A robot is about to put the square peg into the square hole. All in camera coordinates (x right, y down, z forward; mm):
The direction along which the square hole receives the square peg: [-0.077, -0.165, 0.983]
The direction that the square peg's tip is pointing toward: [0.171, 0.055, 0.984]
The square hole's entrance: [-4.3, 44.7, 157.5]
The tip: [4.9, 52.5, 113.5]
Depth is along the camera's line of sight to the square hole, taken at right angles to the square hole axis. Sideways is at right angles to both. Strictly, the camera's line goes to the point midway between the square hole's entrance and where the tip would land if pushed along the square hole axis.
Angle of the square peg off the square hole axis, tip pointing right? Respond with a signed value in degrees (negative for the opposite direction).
12
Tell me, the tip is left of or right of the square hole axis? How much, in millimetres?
Right, 5.6 mm
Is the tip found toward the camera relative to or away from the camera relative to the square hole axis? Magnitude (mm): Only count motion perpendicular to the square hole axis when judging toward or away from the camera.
Away, 1.2 mm
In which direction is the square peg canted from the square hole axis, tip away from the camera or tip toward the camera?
Away
